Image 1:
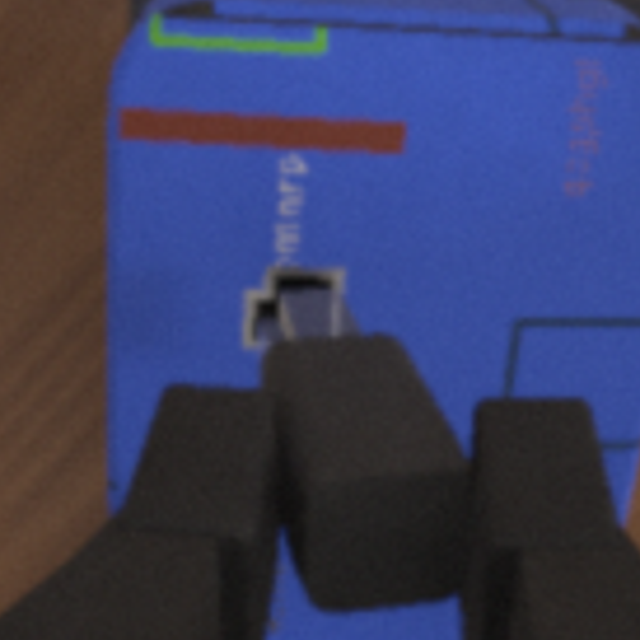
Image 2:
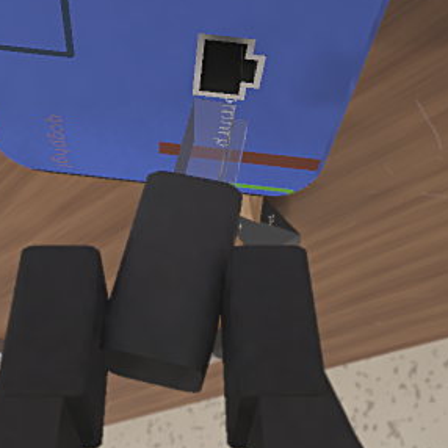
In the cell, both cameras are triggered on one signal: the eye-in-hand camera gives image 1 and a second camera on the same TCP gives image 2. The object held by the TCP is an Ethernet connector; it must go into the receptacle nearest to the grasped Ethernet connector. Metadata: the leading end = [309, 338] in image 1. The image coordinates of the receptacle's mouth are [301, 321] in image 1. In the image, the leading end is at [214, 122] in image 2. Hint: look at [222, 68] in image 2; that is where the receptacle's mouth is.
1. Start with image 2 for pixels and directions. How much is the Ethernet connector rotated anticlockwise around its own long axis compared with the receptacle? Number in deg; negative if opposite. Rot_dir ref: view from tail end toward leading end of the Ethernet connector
3
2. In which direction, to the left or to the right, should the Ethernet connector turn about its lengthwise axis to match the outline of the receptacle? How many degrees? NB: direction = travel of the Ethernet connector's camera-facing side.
Right, 3°
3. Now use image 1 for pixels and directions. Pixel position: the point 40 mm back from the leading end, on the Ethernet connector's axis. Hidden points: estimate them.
[387, 533]
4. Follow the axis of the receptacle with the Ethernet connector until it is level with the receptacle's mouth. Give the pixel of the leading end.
[306, 300]
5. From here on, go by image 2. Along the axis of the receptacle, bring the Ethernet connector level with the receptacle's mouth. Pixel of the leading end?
[218, 80]
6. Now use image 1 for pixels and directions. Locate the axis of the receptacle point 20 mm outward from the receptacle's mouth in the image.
[305, 407]
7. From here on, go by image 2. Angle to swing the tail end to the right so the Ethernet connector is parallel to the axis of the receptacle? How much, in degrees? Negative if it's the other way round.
7
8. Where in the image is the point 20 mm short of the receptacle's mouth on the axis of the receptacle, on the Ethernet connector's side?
[214, 160]
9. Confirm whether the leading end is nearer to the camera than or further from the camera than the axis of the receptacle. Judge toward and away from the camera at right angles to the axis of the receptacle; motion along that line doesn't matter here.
Further
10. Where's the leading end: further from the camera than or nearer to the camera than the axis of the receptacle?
Further
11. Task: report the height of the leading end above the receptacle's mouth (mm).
9.8 mm
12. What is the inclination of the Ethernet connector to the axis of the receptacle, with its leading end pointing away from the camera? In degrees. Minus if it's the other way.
-4
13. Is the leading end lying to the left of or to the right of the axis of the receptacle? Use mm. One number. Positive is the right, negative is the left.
-0.6
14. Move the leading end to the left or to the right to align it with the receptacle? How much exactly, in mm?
Right, 0.6 mm
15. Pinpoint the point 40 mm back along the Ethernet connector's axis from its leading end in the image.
[154, 359]
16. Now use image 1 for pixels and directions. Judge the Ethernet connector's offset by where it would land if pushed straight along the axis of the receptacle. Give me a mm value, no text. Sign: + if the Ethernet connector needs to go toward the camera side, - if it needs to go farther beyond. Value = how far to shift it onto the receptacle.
-2.8
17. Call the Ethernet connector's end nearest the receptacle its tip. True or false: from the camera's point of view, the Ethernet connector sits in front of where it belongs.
True
